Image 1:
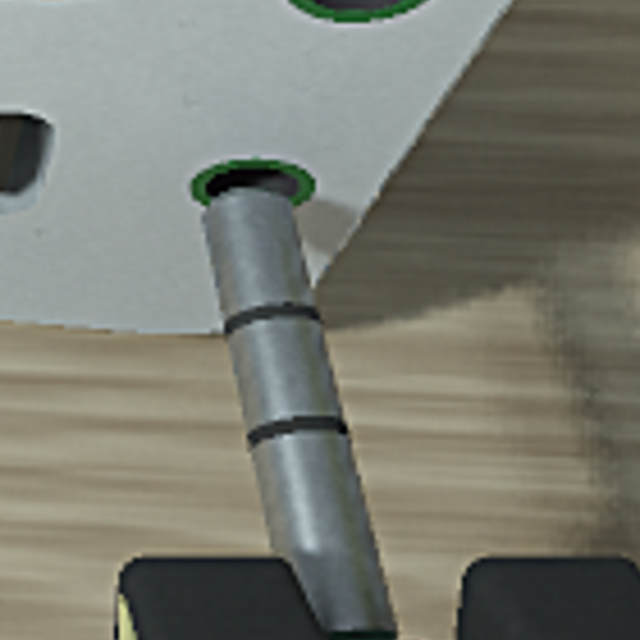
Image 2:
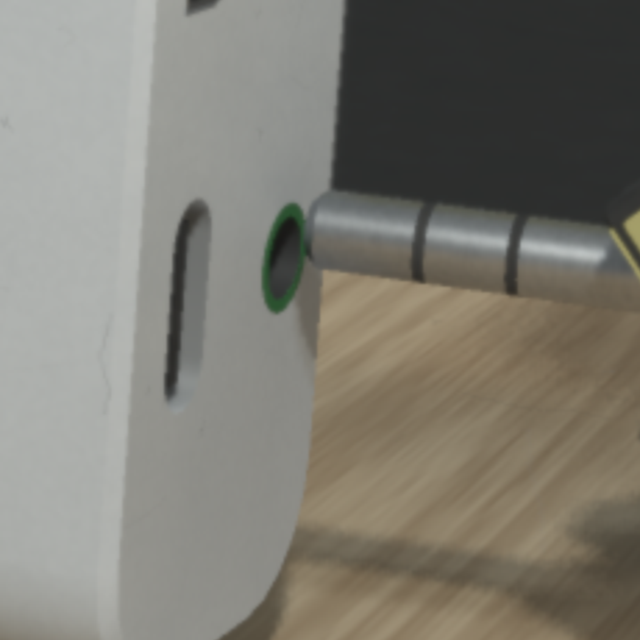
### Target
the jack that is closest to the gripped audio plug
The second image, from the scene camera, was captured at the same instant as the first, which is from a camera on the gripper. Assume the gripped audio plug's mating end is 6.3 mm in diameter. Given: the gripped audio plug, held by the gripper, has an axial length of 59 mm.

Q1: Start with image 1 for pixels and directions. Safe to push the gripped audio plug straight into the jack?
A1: Not yet. Swing the gripped audio plug's tail end 7° left and 2° toward the camera, pivoting on its tip. Move the gripped audio plug 1 mm right and 4 mm away from the camera. Then guide it straight in.
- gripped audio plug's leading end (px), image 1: (243, 200)
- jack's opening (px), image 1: (252, 187)
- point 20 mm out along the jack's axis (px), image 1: (276, 459)
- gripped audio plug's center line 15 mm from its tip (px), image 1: (291, 408)
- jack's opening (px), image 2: (284, 258)
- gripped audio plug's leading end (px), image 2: (311, 228)
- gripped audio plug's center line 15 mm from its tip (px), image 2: (494, 252)
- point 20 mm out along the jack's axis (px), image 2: (517, 298)
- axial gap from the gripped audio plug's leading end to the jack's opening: 3 mm
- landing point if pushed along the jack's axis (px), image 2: (279, 222)
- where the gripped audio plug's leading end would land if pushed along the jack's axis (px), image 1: (240, 165)
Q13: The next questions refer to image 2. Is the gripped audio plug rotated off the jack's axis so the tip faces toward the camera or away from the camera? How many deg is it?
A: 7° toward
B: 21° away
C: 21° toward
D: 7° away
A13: A
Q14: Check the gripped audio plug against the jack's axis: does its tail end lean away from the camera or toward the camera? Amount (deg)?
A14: 7° away
